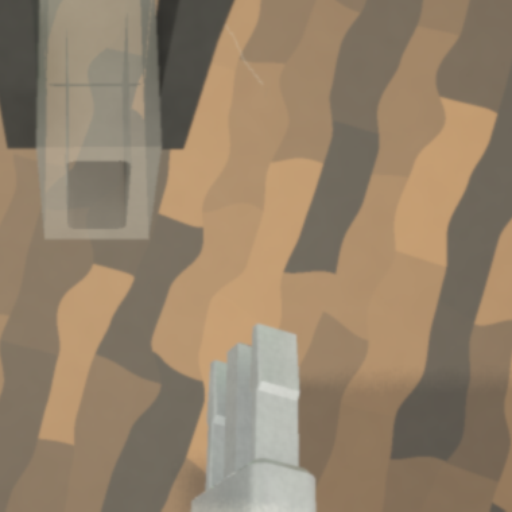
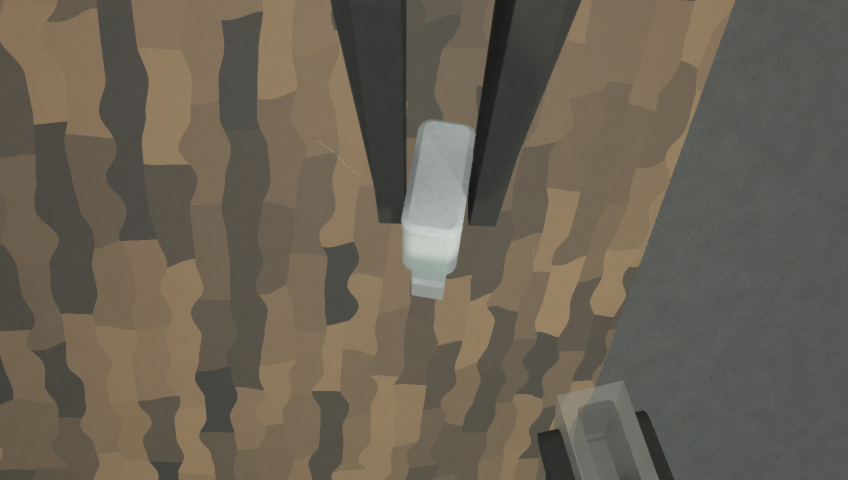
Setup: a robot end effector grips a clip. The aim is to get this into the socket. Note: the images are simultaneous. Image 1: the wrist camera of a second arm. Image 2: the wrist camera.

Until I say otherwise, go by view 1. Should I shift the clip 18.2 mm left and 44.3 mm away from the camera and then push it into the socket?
No. That move goes the wrong way. Tilt the clip's tail end 5 deg right and 10 deg away from the camera, pivoting on its tip. Twist it 20 deg counterclockwise, as seen from its tail end. Move the clip 18.2 mm left and 44.3 mm towards the camera. Then push it straight in.
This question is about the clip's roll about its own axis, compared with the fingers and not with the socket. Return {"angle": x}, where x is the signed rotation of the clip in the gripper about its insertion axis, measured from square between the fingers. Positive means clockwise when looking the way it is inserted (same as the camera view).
{"angle": 8}
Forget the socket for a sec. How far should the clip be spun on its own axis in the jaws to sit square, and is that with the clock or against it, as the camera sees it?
8 degrees against the clock
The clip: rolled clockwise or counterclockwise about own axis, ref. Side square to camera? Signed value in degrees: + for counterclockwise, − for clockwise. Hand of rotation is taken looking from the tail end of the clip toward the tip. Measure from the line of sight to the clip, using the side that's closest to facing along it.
-28
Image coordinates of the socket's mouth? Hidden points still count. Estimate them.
[97, 197]
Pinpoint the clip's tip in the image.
[251, 349]
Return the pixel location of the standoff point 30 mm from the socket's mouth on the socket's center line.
[100, 476]
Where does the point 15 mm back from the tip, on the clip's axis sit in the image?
[250, 448]
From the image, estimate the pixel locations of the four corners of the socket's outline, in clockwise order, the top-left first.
[65, 160], [131, 160], [125, 229], [67, 229]
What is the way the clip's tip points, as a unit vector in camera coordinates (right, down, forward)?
[0.12, -0.80, 0.59]
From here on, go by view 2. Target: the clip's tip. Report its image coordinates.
[432, 263]
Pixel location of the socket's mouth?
[609, 448]
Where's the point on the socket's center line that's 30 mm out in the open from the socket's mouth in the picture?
[629, 389]
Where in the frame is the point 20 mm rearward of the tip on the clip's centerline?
[436, 221]
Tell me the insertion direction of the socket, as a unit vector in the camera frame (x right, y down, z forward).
[0.12, 0.51, 0.85]
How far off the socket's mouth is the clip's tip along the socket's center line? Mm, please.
4.0 mm
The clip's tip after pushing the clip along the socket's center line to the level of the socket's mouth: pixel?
[434, 272]
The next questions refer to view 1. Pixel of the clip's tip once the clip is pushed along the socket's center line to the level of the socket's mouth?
[249, 323]
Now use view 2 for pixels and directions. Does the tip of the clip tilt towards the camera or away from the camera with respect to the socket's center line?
Away
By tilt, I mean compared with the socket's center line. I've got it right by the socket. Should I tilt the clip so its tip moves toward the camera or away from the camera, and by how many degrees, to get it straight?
Tip toward the camera, 8°
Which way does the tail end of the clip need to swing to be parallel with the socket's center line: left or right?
Left
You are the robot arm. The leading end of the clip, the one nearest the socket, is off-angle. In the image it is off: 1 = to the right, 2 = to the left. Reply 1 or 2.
2
